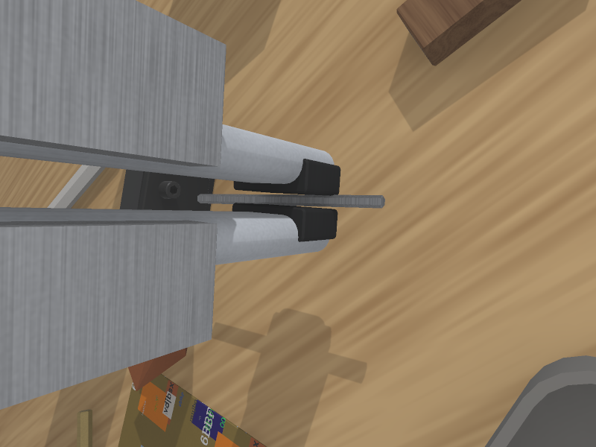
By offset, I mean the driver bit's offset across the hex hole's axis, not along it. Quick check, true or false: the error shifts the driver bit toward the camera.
True
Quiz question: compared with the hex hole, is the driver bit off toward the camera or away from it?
Toward it
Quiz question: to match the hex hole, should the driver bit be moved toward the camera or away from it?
Away from it
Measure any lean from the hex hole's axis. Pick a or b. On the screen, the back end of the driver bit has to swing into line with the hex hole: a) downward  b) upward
a
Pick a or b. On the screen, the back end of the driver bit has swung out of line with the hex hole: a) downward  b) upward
b
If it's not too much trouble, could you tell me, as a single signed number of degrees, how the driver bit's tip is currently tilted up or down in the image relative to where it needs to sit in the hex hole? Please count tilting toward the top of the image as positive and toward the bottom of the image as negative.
-2°
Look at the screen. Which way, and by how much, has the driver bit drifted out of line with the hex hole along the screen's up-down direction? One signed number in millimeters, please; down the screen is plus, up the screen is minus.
+2 mm
